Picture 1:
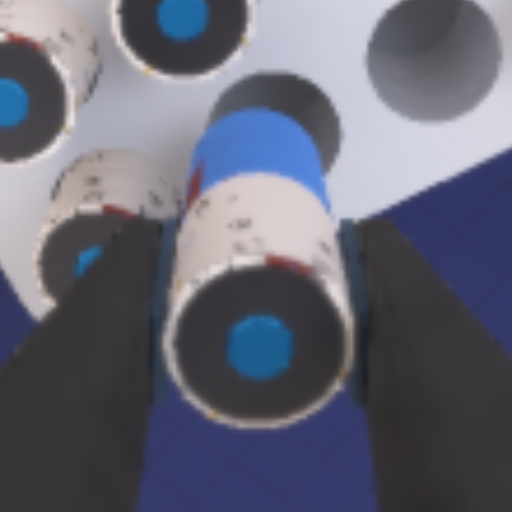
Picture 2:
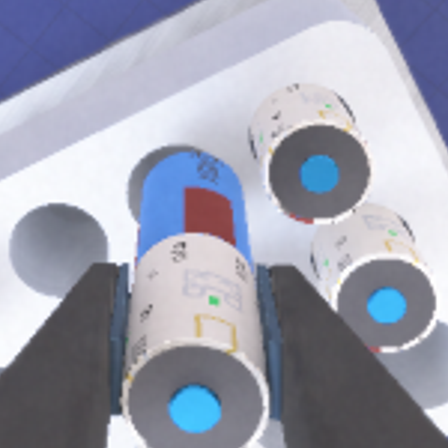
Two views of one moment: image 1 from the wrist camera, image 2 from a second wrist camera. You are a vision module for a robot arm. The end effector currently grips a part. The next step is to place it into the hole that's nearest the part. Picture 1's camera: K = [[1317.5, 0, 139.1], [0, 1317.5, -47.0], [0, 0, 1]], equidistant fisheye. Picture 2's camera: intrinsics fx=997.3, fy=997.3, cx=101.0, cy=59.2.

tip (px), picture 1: [255, 172]
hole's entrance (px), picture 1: [273, 136]
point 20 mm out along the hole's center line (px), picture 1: [274, 177]
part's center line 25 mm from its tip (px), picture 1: [256, 220]
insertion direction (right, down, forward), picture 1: [0.09, -0.17, 0.98]
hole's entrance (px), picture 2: [178, 194]
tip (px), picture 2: [192, 198]
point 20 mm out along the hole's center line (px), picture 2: [178, 229]
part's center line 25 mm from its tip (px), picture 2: [193, 254]
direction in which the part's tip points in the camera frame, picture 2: [0.08, -0.28, 0.96]
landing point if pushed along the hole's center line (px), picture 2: [191, 182]
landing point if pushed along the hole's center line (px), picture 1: [255, 152]
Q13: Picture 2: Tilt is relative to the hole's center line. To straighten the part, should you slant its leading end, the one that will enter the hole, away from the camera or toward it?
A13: away
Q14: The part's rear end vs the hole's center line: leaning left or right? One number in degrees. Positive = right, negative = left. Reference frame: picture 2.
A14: -1
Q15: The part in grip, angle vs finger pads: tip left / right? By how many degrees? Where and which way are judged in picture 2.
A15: 0°
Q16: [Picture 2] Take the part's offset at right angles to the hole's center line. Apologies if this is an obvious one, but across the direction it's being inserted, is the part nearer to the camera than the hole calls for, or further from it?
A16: nearer
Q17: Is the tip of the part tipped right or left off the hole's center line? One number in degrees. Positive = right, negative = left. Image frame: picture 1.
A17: -1
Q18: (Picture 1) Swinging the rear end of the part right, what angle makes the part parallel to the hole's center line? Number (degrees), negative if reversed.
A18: -1
